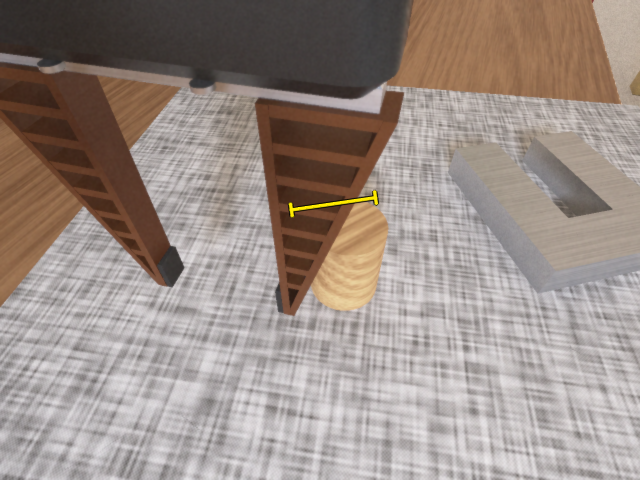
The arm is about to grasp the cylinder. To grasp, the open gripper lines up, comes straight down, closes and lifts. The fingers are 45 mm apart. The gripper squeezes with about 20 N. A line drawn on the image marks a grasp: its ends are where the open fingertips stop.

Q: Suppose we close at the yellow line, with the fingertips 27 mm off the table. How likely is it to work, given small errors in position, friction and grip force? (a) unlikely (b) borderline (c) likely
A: a
